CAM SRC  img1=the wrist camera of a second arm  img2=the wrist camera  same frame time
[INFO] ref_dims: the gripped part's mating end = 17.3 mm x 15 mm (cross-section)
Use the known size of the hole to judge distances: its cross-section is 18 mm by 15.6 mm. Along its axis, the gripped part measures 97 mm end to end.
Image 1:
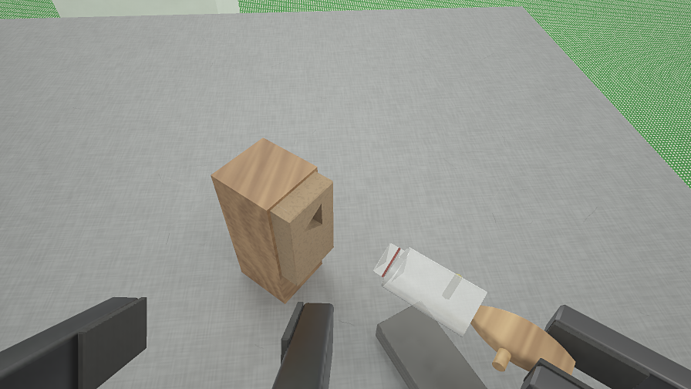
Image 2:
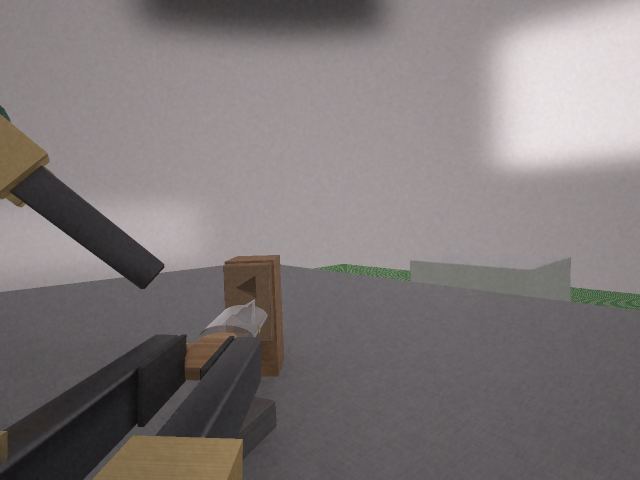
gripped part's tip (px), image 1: (383, 258)
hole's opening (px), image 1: (315, 220)
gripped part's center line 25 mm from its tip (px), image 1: (424, 283)
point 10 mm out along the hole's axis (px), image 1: (330, 228)
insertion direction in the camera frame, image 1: [-0.80, -0.44, 0.39]
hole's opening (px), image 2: (249, 287)
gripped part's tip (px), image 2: (247, 311)
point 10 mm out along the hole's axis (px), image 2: (246, 289)
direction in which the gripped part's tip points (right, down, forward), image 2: [0.01, -0.06, 1.00]
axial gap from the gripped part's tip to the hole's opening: 40.0 mm
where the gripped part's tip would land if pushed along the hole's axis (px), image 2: (258, 298)
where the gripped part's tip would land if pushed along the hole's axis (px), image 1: (324, 222)

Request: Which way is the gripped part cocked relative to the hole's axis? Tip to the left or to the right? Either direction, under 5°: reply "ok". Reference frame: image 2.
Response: ok

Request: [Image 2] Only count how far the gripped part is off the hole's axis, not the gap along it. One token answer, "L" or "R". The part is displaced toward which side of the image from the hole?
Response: R

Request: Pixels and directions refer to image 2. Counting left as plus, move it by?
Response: 7.0 mm

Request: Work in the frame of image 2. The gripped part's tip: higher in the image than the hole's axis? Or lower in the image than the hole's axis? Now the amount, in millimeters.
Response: 8.8 mm lower

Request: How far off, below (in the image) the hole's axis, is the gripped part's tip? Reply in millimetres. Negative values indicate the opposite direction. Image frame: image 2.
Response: +8.8

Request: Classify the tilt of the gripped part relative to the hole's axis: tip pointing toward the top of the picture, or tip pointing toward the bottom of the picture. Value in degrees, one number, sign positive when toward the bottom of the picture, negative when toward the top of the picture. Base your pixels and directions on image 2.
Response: 0
